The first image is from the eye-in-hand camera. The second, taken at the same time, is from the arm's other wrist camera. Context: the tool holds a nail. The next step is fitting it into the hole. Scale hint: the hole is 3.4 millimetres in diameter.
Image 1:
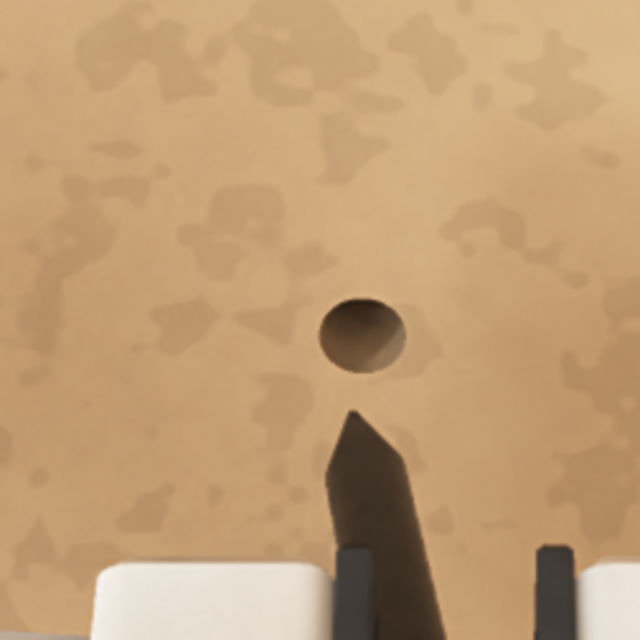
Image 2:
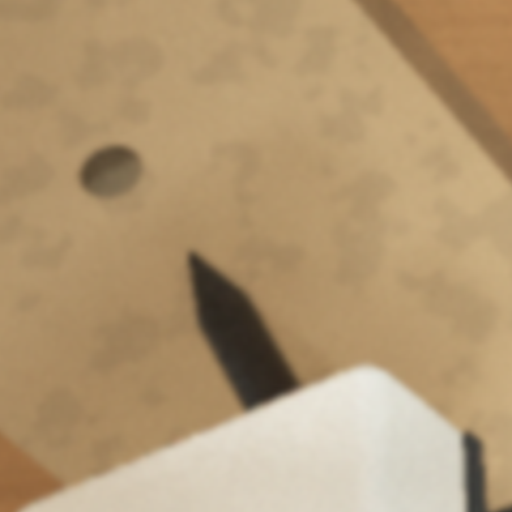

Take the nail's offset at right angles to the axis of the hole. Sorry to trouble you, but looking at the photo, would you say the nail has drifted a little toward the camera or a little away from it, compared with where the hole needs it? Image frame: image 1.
toward
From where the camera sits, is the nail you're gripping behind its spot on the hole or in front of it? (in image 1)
In front
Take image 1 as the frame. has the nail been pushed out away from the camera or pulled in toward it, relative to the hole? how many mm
pulled in toward the camera, 2.7 mm
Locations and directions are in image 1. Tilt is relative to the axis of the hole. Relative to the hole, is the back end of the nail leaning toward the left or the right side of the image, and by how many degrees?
Toward the right side, 8 degrees
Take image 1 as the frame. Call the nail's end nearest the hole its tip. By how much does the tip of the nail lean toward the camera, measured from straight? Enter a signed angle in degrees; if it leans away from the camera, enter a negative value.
-5°
